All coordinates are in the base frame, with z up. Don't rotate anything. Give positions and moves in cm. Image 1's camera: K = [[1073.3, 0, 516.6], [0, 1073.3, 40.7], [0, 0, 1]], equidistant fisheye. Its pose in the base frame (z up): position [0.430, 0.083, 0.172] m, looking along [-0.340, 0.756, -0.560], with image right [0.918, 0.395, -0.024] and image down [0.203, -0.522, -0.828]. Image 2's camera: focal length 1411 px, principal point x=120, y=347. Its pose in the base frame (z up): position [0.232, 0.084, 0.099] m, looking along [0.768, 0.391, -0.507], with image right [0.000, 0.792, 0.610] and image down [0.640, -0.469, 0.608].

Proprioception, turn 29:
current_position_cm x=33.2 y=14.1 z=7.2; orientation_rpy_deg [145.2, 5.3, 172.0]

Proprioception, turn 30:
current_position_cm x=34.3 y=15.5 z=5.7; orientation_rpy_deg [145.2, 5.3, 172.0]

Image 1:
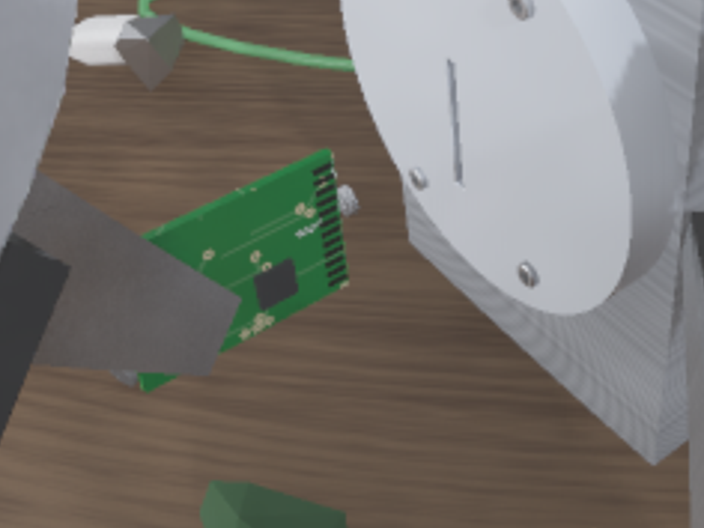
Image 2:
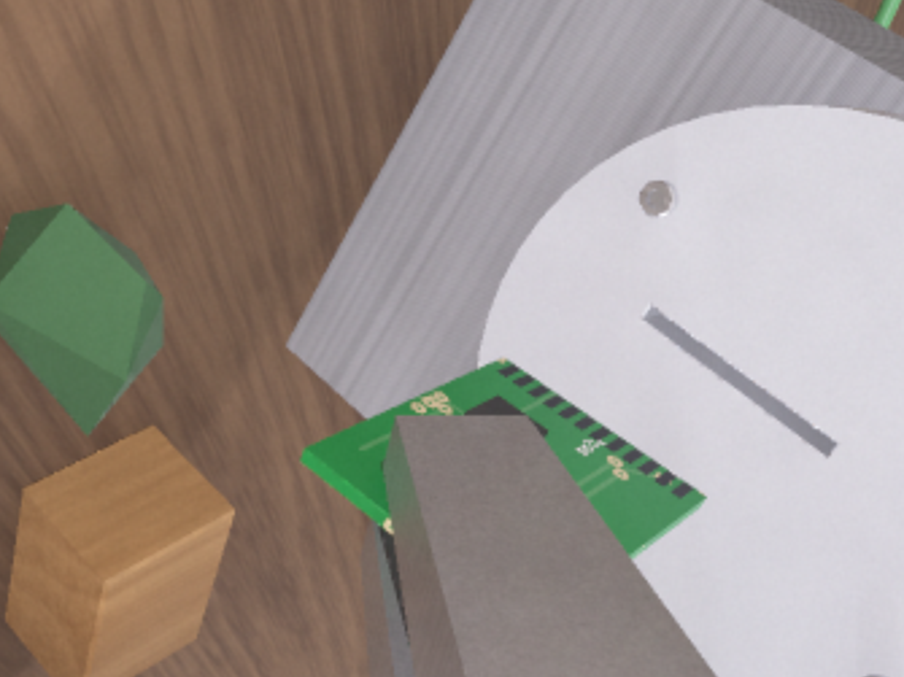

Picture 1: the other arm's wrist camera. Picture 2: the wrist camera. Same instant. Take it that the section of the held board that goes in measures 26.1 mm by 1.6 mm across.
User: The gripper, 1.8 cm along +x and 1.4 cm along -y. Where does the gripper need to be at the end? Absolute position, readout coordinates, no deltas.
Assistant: x=36.1 y=14.1 z=5.7
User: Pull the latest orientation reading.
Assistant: [145.2, 5.3, 172.0]
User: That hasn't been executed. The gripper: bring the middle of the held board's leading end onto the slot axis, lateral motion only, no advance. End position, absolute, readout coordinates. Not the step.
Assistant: x=33.9 y=15.7 z=5.9
